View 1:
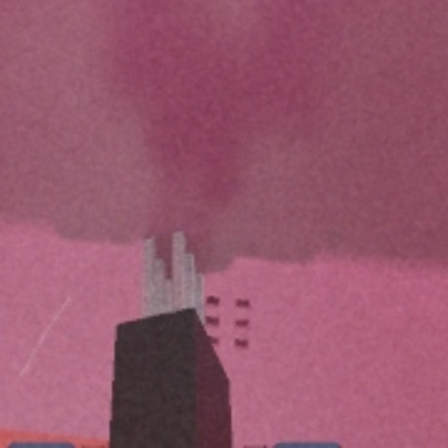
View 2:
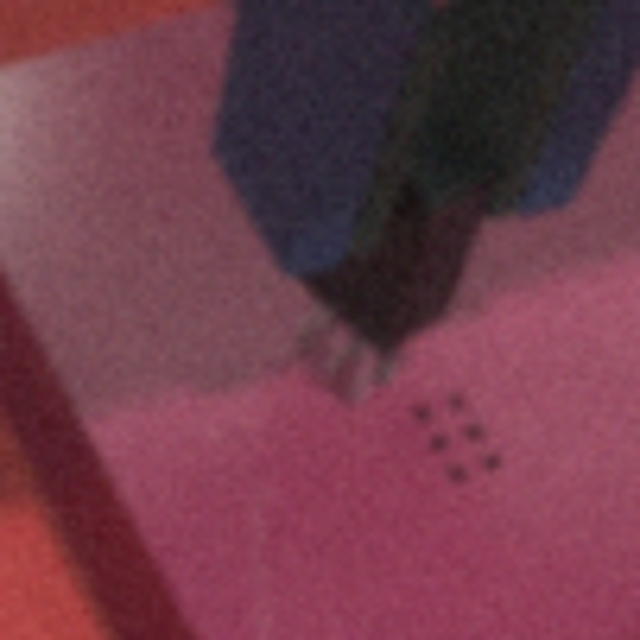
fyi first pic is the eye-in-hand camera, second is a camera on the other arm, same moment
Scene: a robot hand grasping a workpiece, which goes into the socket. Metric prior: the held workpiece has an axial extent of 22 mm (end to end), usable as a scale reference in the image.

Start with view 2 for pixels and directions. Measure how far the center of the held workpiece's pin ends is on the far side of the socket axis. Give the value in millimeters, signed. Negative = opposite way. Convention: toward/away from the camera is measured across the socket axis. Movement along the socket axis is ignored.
3.3
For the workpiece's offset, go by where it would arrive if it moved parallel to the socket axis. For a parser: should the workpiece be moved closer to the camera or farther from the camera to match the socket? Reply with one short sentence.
It should be moved closer to the camera.
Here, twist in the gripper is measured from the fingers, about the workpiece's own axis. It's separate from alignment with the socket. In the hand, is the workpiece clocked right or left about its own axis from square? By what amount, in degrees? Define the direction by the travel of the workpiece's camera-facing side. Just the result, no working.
Right, 19°
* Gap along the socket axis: 0.3 mm
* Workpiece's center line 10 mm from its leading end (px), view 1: [173, 389]
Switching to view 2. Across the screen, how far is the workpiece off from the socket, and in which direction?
8.3 mm to the left
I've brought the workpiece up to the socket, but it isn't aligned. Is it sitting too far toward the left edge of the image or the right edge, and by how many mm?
The left edge, 8.3 mm
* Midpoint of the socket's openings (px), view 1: [227, 323]
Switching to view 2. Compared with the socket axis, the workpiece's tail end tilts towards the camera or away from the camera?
Away
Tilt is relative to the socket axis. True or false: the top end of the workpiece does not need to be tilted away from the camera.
True
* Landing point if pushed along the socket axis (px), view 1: [174, 256]
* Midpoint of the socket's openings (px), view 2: [457, 437]
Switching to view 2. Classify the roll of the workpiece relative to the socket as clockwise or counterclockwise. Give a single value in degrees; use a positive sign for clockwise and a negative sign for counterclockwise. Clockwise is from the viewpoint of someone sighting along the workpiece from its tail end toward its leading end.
-19
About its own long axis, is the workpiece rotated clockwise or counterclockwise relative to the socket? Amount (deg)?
Counterclockwise, 19°
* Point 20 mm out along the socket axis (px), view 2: [509, 252]
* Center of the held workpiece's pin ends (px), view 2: [343, 364]
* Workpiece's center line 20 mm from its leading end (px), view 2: [412, 167]
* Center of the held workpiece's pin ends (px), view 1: [174, 259]
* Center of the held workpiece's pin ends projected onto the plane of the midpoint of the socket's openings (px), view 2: [343, 367]
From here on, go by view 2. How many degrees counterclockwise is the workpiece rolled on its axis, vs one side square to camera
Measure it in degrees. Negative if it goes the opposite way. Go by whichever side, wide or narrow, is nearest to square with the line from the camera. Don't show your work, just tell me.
-30
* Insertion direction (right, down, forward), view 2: [-0.02, 0.54, 0.84]
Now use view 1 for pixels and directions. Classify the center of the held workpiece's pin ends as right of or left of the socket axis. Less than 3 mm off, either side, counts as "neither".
Left
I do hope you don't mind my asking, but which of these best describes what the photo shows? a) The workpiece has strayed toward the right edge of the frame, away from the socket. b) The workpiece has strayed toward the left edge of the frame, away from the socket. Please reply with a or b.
b
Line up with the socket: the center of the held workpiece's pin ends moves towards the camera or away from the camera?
Away
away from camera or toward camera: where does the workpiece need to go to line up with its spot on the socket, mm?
away from camera, 7.5 mm
